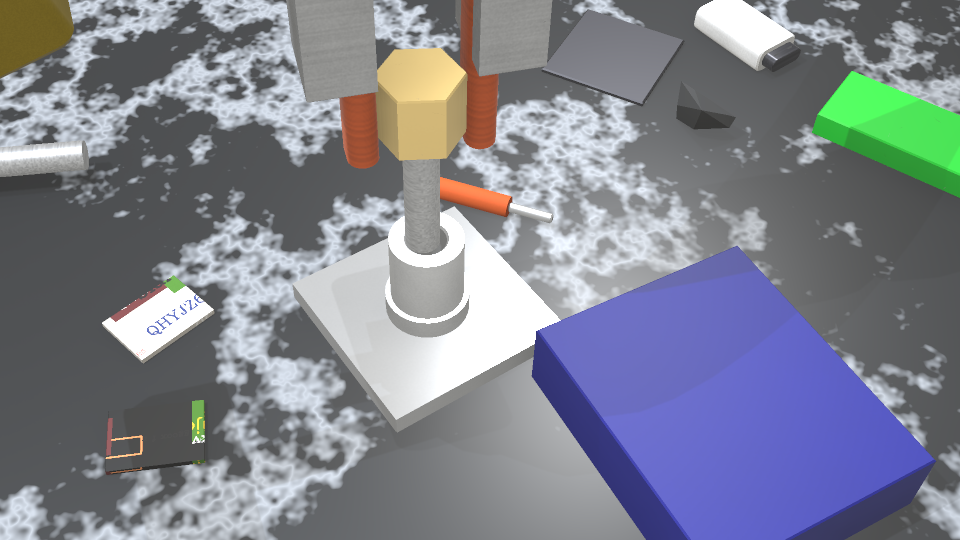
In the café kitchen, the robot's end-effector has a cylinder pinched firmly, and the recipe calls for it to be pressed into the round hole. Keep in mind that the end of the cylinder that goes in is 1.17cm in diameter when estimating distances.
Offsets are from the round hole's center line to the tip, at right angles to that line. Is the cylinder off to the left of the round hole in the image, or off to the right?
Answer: It's off to the left.
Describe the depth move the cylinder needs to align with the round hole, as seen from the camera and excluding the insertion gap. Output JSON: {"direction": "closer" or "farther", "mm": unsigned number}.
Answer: {"direction": "farther", "mm": 3}
